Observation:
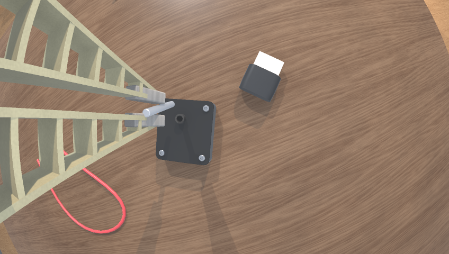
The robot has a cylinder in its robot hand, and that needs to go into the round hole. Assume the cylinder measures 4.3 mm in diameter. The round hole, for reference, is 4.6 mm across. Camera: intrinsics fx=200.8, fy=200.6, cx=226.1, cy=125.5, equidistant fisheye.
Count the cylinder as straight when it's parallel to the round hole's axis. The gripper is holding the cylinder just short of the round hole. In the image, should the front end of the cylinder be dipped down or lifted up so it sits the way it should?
down
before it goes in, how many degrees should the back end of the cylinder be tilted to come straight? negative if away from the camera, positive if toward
-3°
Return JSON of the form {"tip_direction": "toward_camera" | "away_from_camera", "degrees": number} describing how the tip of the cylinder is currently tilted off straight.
{"tip_direction": "away_from_camera", "degrees": 3}
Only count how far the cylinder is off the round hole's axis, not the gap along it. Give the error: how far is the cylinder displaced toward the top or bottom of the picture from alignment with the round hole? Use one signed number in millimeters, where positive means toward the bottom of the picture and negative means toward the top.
-9 mm
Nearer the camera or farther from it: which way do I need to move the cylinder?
Nearer the camera.
